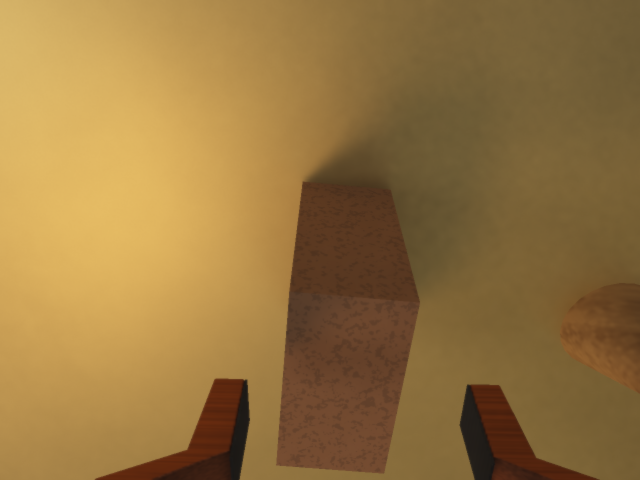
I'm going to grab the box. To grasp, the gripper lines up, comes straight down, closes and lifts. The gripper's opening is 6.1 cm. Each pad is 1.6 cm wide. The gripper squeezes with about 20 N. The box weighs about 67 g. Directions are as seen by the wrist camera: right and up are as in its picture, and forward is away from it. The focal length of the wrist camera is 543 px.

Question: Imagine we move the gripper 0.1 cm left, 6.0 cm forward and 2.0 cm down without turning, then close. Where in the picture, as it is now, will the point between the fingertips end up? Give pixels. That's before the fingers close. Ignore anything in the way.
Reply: (342, 407)

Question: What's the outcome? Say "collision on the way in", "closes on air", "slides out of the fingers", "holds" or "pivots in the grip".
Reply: holds

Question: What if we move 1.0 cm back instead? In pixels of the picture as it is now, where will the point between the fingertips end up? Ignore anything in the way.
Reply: (358, 413)
